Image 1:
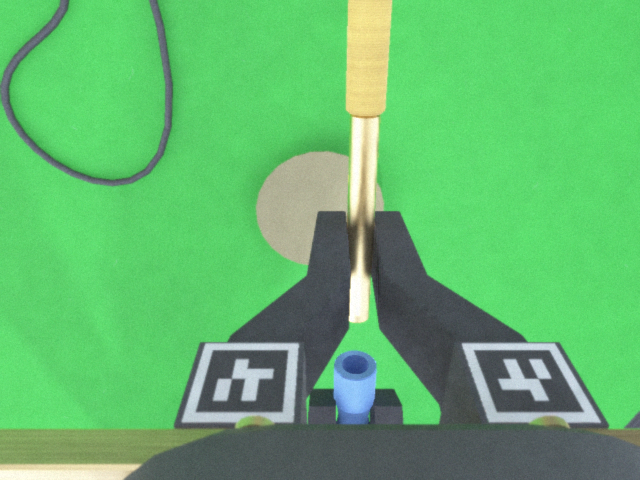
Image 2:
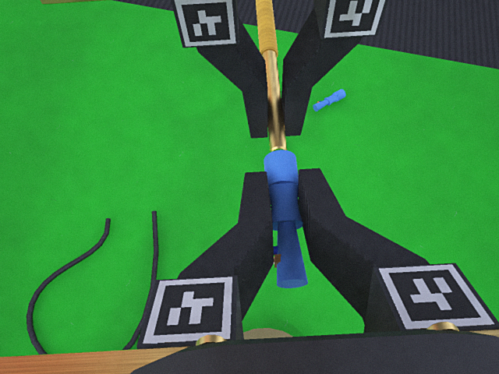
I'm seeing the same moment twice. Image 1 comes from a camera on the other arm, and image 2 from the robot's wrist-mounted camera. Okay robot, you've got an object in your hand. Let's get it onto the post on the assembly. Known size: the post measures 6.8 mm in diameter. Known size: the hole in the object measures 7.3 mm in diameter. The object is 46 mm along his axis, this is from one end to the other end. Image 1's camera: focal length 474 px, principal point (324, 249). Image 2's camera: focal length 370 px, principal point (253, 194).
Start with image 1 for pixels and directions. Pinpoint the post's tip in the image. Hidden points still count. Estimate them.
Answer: (356, 316)

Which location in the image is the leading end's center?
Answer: (355, 364)

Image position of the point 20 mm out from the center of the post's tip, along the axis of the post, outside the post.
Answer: (354, 369)

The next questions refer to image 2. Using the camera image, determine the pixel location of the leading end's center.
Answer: (279, 158)

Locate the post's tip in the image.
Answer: (278, 152)

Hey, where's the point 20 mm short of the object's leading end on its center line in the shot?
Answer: (284, 208)

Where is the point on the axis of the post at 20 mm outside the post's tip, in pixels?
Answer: (283, 196)

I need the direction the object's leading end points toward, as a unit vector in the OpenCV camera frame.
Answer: [-0.05, -0.87, 0.49]

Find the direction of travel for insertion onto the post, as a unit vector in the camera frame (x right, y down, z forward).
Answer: [-0.05, -0.87, 0.50]

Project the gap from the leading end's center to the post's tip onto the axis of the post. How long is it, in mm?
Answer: 9.3 mm

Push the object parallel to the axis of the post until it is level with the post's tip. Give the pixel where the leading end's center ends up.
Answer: (277, 138)

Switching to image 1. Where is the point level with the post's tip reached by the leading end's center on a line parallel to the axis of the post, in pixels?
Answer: (356, 337)

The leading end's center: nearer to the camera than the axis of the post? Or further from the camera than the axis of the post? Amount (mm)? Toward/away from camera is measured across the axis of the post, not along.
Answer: 9.0 mm nearer

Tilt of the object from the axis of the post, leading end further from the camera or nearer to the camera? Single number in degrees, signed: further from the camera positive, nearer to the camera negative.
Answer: 0
